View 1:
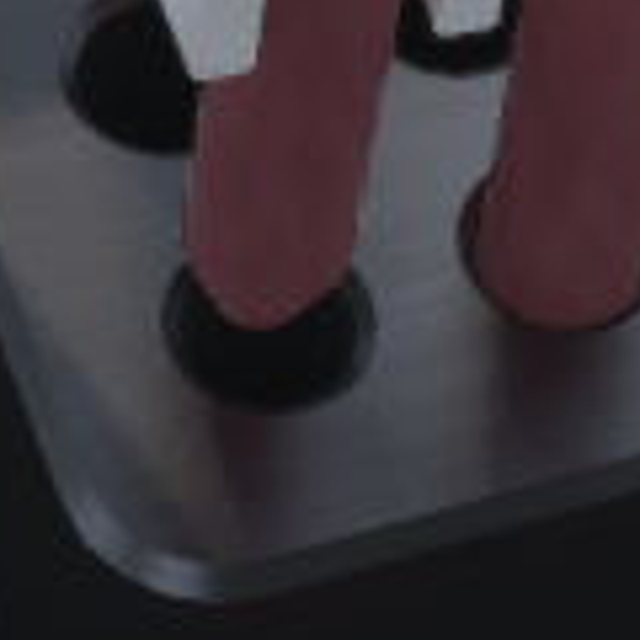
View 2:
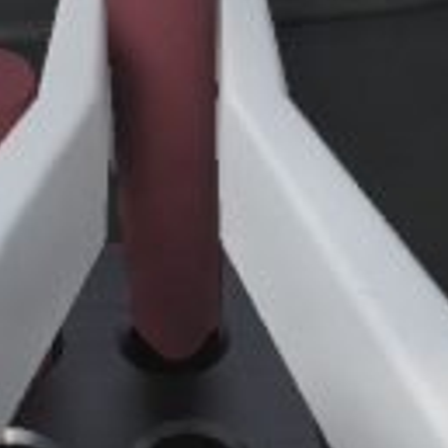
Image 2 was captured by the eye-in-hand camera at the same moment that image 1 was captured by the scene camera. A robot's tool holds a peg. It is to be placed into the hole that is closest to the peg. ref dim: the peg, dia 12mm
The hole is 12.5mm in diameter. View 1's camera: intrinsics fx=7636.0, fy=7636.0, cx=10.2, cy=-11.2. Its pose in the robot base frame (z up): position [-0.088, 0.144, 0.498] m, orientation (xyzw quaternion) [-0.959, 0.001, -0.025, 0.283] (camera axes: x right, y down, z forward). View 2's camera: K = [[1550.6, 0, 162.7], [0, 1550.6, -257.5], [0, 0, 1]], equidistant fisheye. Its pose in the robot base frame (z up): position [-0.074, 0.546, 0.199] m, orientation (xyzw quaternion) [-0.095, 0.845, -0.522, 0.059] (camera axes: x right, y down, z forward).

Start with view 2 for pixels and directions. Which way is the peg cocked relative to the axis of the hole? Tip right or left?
Right
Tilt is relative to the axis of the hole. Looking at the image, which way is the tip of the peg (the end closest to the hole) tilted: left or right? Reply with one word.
right
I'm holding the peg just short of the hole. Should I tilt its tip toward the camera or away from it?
Toward the camera.
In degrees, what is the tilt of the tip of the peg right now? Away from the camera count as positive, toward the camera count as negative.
+2°
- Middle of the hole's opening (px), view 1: [269, 322]
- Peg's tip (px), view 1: [256, 293]
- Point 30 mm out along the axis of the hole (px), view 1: [303, 91]
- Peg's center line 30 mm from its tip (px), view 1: [301, 42]
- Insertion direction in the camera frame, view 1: [-0.05, 0.54, 0.84]
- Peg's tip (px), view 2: [177, 342]
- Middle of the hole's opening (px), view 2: [173, 335]
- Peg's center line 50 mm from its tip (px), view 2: [162, 55]
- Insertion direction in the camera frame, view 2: [0.00, 0.89, 0.45]
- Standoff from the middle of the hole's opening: 0.9 mm
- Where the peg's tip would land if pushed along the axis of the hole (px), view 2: [177, 346]
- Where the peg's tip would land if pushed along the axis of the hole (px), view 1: [255, 299]
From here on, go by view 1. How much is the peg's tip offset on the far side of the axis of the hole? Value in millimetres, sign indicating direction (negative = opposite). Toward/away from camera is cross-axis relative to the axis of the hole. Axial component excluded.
1.7
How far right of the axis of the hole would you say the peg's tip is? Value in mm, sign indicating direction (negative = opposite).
-1.2
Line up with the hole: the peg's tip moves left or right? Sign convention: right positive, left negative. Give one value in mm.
1.2
